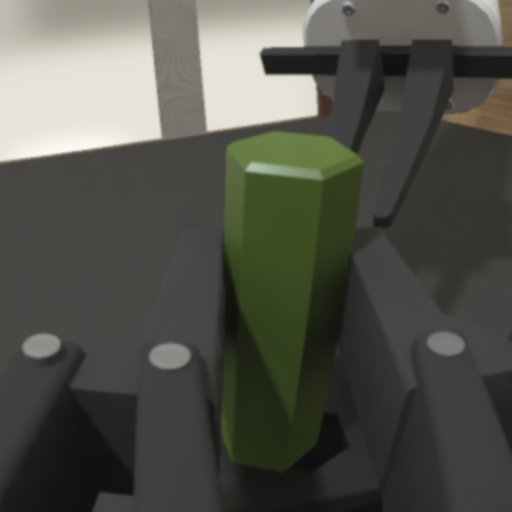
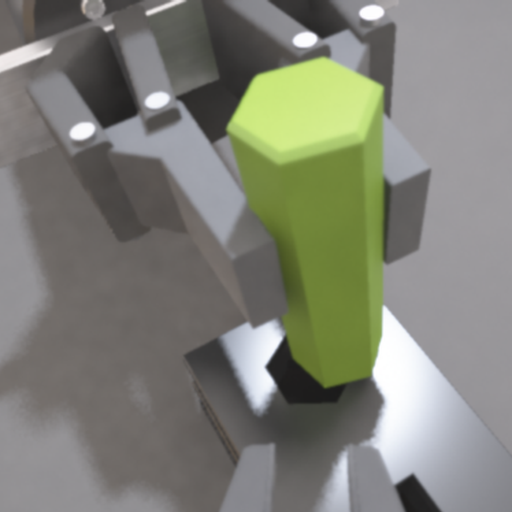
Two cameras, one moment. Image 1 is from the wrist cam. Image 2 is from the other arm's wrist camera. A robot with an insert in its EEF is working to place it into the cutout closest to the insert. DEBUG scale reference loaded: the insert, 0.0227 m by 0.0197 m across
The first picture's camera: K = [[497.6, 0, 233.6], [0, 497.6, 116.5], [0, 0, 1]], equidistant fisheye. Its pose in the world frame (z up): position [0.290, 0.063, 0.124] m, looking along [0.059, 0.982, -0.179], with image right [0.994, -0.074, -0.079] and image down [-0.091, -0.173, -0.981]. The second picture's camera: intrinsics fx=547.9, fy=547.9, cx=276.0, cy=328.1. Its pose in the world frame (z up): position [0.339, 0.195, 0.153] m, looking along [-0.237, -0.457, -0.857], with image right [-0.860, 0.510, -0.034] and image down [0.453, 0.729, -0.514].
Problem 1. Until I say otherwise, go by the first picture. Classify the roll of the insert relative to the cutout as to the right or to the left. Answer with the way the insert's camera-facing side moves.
right

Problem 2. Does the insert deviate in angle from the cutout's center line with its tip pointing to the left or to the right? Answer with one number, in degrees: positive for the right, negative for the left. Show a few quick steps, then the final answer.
Tip at (267, 437)
50 mm back along its center line: (285, 257)
If it were straight, that would be at (253, 249)
The difference has a component of 32.0 px to the right
At about 5.61 px/mm, that's 32.0 / 5.61 = 5.7 mm
Its back end leans asin(5.7 / 50) = 7° that way, so its tip points to the left
Final answer: -7

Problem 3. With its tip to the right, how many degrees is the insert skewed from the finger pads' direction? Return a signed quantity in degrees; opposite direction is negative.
-2

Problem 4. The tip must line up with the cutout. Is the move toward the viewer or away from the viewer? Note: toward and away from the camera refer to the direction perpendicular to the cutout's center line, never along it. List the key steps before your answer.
The first picture: tip at (267, 437), cutout at (301, 437)
The second picture: tip at (338, 348), cutout at (310, 366)
Let g be the gap along the axis, d the offset away from the first picture's camera, and s the offset to the right in the first picture
s ≈ -7.9 mm
In the first picture it looks 0.0 mm out along the axis: 0.67 g + 0.74 d + 0.04 s = 0.0
In the second picture it looks 4.5 mm out along the axis: 0.45 g - 0.79 d - 0.41 s = 4.5
Solving: g = 1.4 mm, d = -0.8 mm
Final answer: away

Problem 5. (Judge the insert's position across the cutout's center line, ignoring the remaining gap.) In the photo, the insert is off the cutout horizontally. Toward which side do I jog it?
The right side

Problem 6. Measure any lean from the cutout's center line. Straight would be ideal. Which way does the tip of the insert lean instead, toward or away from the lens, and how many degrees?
Away from the lens, 4°
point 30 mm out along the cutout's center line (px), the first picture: (300, 338)
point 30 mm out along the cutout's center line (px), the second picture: (313, 297)
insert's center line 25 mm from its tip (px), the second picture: (330, 290)
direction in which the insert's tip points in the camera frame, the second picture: [0.16, 0.52, 0.84]
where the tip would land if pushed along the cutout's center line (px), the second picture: (338, 351)
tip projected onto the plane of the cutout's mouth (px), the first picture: (267, 441)
